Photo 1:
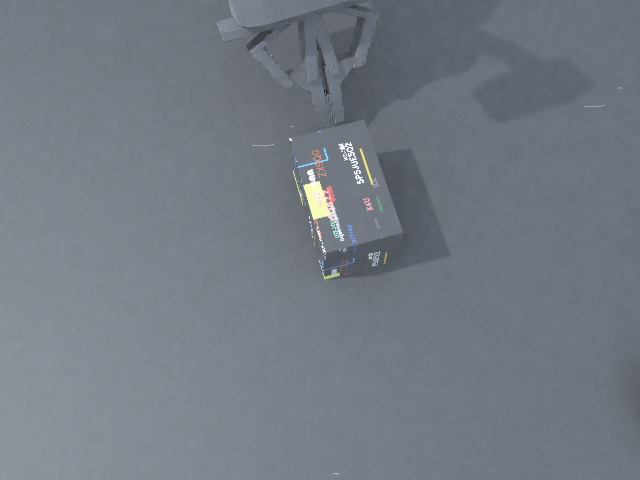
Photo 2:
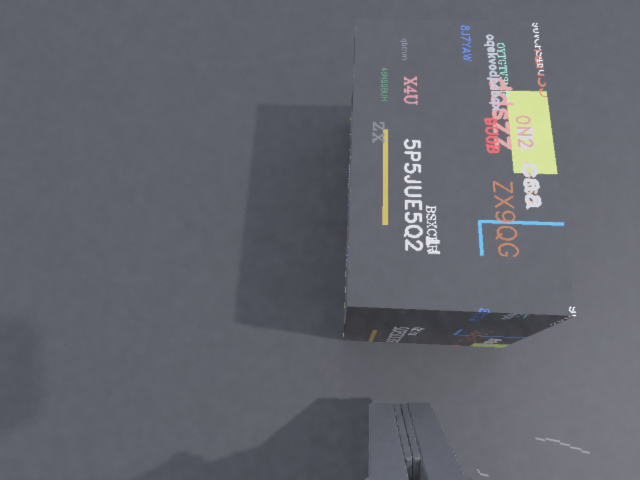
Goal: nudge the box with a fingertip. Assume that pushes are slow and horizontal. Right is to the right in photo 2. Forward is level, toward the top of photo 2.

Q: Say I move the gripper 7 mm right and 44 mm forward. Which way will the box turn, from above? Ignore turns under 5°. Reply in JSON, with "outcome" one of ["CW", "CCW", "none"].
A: {"outcome": "none"}

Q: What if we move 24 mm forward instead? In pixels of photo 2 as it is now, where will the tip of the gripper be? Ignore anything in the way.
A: [394, 319]

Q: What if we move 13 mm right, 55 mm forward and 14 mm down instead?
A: [427, 226]

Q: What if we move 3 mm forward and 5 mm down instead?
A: [396, 409]

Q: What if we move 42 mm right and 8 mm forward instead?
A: [573, 385]
